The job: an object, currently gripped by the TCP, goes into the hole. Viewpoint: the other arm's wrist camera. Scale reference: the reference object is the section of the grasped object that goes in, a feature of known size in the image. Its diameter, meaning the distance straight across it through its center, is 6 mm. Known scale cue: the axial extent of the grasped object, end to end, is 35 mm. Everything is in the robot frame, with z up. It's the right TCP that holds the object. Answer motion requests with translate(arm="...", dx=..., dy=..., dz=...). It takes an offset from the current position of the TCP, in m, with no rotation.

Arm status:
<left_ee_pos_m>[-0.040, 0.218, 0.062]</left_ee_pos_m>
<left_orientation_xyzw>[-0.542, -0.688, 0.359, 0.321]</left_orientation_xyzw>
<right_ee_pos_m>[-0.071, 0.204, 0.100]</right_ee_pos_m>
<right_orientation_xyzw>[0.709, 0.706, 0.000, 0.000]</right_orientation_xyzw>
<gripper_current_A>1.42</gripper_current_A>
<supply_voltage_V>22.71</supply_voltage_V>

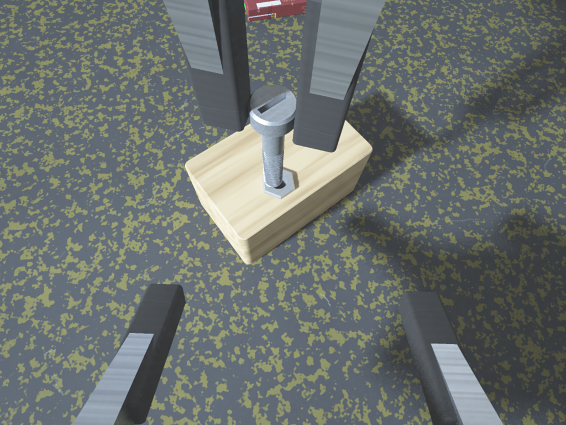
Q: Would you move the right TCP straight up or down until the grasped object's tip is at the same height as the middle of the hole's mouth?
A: translate(arm="right", dx=0.000, dy=0.000, dz=-0.031)

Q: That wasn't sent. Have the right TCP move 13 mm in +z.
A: translate(arm="right", dx=0.000, dy=0.000, dz=0.013)
